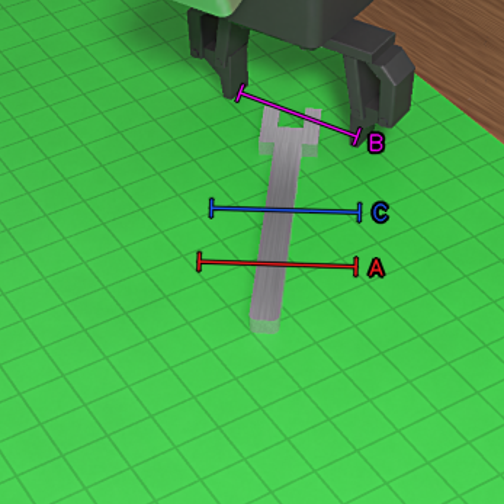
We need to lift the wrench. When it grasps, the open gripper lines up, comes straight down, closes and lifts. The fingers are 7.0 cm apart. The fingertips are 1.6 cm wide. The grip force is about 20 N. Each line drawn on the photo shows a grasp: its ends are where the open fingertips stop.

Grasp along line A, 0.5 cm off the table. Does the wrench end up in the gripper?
Yes.
